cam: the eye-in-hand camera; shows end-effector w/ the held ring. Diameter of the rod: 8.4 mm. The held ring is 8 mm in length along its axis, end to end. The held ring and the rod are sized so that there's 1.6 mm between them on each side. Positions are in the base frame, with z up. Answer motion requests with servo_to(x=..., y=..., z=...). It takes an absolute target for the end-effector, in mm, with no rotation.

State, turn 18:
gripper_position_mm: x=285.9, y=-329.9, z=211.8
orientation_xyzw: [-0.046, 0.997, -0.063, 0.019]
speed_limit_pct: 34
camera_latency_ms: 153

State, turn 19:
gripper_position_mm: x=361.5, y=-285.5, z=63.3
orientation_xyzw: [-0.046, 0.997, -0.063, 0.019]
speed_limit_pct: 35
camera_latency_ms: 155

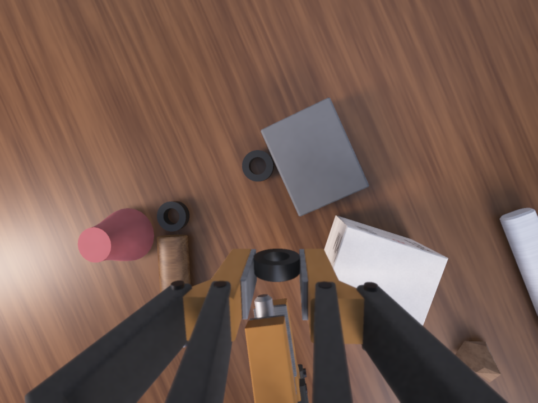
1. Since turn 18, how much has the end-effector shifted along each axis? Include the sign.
x=75.6, y=44.4, z=-148.5
